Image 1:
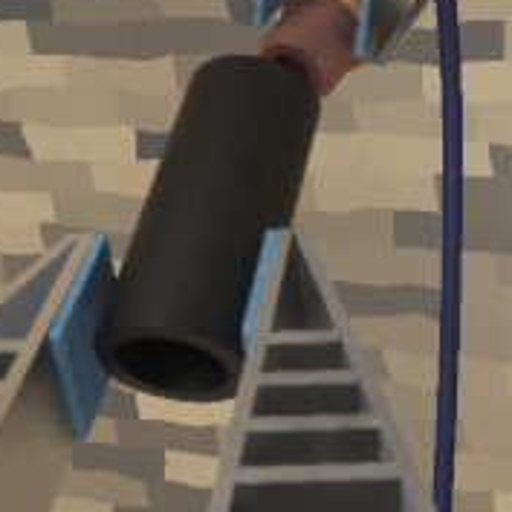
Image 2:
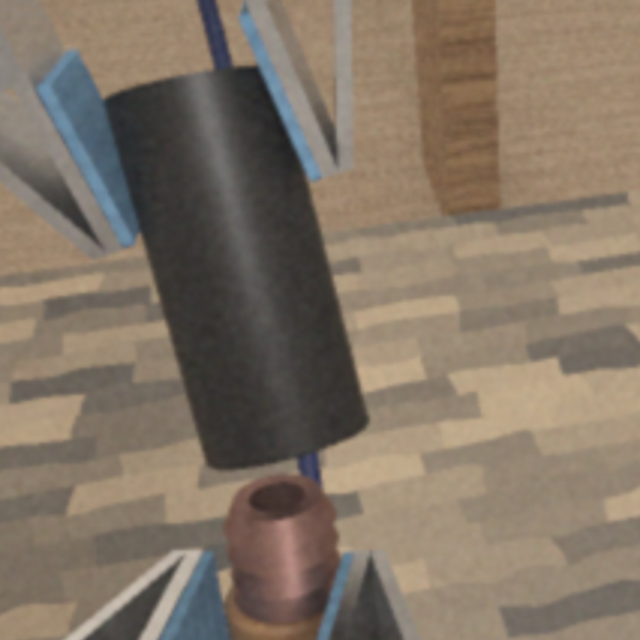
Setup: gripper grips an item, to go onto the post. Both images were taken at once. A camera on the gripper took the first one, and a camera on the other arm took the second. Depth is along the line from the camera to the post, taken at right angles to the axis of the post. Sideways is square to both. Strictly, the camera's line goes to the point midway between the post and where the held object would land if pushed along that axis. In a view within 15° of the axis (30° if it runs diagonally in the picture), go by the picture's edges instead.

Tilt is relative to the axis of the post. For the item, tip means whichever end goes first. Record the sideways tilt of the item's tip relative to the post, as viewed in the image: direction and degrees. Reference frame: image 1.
Left, 19°

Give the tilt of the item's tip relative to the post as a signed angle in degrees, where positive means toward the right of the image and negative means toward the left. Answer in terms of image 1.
-19°

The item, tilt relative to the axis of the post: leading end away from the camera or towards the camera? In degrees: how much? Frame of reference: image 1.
towards, 8°

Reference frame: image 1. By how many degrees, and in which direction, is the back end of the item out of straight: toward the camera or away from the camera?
8°, away from the camera

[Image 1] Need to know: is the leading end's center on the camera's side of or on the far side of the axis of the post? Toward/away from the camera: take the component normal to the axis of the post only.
far side
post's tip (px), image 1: (288, 74)
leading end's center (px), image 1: (255, 97)
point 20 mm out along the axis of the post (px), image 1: (217, 157)
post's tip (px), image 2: (277, 496)
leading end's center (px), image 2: (289, 444)
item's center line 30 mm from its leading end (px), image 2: (213, 159)
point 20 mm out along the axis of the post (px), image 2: (254, 325)
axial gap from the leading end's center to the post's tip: 6.0 mm
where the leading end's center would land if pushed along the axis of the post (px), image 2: (295, 493)
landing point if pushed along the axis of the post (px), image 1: (275, 74)
